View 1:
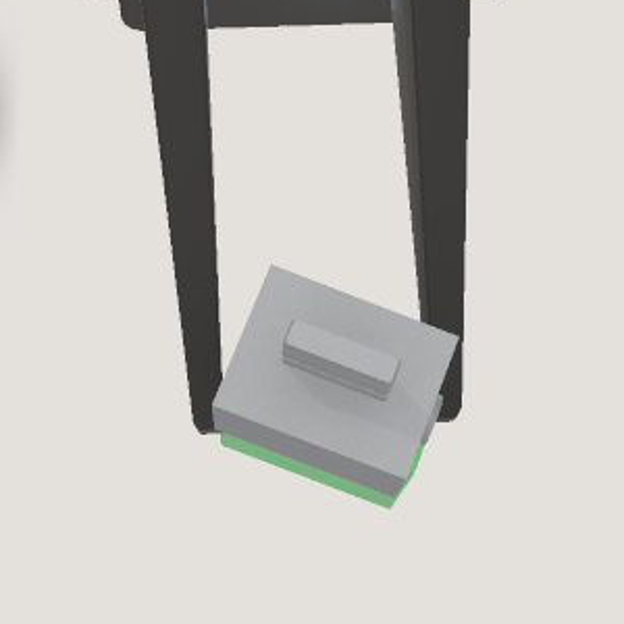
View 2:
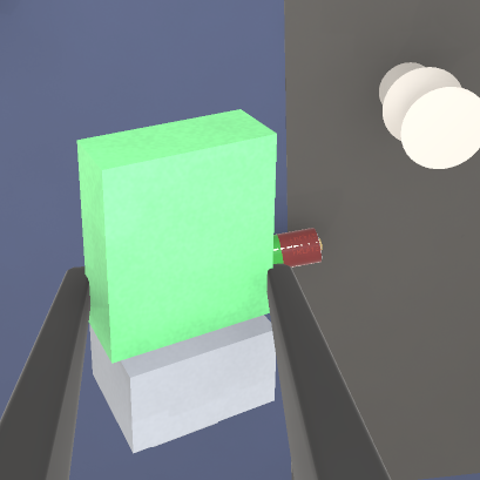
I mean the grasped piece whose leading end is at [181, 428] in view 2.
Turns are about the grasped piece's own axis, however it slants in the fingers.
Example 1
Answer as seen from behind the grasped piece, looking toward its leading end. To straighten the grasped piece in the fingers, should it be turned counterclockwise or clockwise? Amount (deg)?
Clockwise, 24 deg
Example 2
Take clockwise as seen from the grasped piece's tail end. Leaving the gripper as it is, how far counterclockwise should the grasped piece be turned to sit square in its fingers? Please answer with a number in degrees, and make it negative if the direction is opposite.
-24
